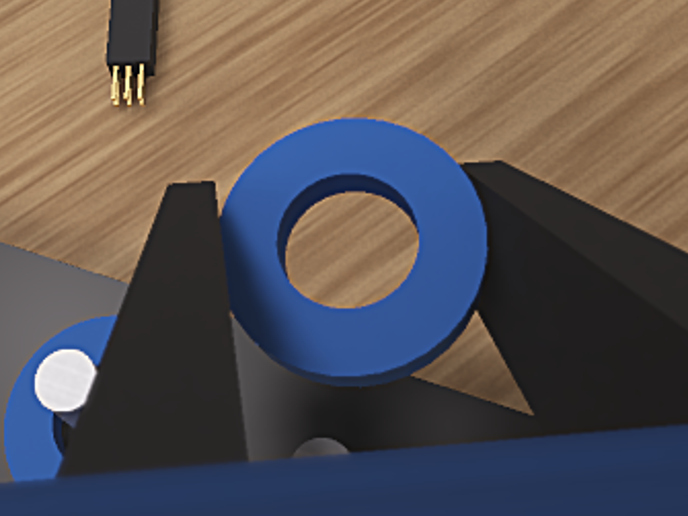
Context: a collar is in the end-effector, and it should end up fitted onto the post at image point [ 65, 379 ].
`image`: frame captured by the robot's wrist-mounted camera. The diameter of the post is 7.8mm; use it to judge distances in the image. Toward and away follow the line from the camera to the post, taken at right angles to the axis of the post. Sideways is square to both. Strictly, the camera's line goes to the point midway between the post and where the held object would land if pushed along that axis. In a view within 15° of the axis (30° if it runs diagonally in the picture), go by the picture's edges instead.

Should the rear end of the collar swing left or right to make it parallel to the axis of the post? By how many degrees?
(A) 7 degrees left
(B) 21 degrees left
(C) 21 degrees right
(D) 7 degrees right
D

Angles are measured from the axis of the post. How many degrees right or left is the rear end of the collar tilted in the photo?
7° left.

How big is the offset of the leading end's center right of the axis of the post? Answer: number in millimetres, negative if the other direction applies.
38.0
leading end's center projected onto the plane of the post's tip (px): (351, 284)
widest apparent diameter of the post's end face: 65 px
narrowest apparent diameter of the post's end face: 57 px
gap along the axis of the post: 10.9 mm
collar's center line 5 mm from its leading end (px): (347, 240)
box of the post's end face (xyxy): [34, 349, 95, 411]
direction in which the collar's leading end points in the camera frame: [0.23, 0.46, 0.86]
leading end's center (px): (352, 254)
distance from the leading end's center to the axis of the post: 38.2 mm
